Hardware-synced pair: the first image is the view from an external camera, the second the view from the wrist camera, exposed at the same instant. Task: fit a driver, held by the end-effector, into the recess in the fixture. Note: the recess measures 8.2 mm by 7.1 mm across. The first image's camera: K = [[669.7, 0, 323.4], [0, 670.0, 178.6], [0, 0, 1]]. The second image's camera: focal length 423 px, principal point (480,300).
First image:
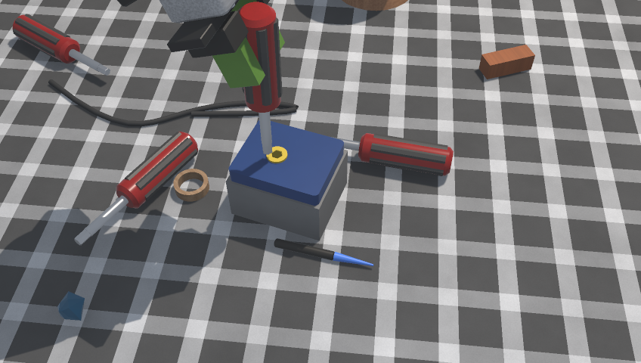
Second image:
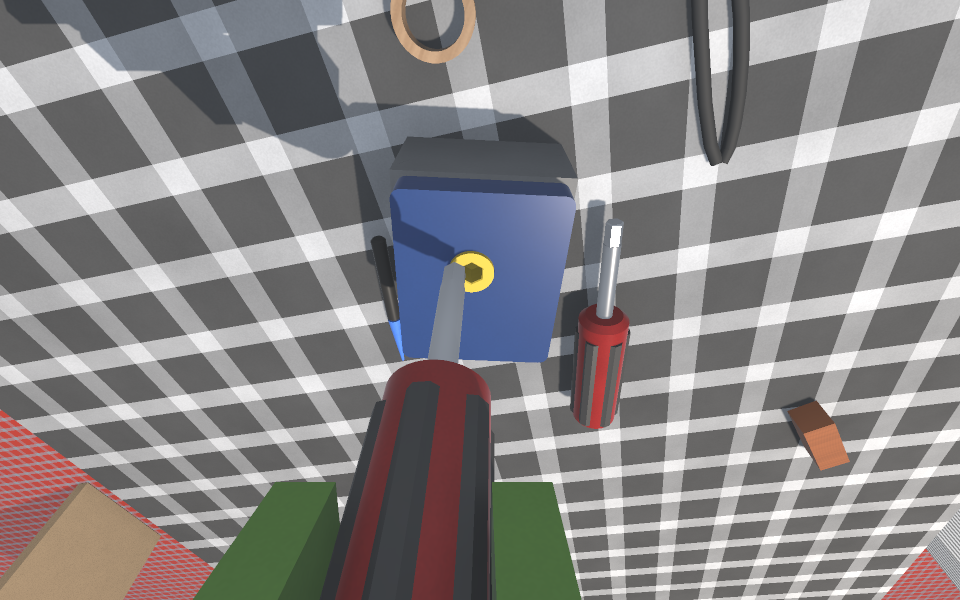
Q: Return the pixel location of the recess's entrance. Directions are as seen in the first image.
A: (276,154)
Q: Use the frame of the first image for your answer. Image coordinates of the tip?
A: (267,151)
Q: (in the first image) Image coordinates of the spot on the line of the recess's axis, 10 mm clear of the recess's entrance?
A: (276,144)
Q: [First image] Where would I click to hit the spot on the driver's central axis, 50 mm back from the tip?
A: (263,101)
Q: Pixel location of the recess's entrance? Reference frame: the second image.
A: (471,273)
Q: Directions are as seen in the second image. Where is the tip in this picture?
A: (455,271)
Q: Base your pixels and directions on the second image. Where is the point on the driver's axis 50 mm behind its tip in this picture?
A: (438,393)
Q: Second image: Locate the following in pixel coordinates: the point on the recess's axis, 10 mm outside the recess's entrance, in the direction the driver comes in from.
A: (470,290)
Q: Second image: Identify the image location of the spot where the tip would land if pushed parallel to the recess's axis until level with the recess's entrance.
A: (456,261)
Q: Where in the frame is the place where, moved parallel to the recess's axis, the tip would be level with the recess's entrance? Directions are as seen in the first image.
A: (268,157)
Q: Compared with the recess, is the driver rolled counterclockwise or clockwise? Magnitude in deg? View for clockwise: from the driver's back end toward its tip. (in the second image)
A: Counterclockwise, 3°
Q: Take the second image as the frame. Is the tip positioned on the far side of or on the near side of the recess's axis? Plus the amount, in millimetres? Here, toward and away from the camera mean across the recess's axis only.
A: Near side, 4.4 mm
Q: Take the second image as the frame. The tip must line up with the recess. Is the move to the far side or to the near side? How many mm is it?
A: Far side, 4.4 mm
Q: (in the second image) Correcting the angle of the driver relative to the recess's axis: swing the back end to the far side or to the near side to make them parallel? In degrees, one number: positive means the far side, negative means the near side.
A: -1
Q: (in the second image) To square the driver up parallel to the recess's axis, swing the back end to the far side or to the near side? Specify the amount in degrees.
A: Near side, 1°
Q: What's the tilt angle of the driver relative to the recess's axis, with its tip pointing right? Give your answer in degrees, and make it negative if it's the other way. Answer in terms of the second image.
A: 1
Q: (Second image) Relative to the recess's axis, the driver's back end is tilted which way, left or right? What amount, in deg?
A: Left, 1°
